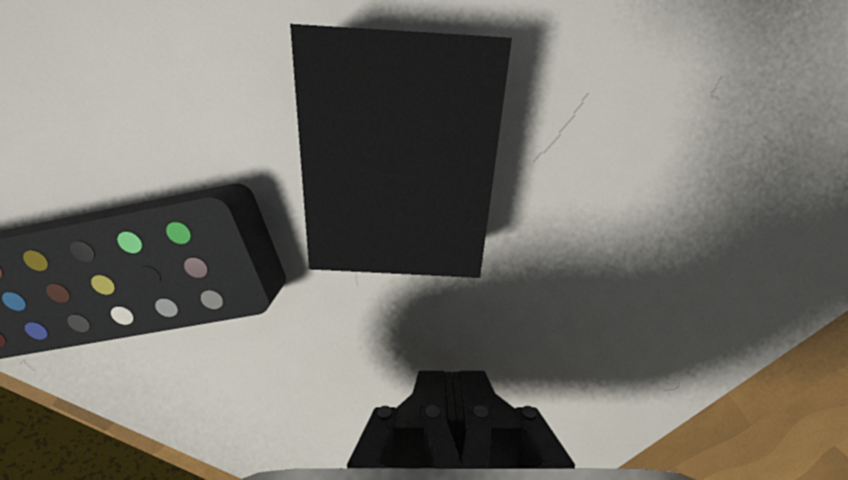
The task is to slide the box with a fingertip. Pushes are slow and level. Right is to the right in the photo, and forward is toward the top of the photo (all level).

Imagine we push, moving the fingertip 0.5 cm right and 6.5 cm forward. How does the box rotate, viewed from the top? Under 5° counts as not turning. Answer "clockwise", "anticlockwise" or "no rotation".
anticlockwise

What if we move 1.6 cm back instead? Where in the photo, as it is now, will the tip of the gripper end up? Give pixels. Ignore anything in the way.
(449, 422)
